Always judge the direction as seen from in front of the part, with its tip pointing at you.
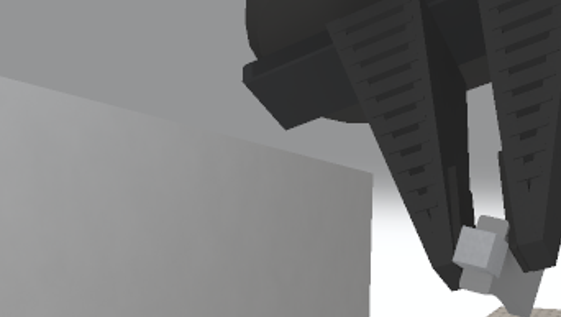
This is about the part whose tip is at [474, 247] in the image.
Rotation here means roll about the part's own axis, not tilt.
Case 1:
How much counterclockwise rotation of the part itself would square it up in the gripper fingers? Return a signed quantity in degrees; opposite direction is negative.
27.5
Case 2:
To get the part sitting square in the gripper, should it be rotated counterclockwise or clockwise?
counterclockwise
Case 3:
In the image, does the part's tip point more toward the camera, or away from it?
toward
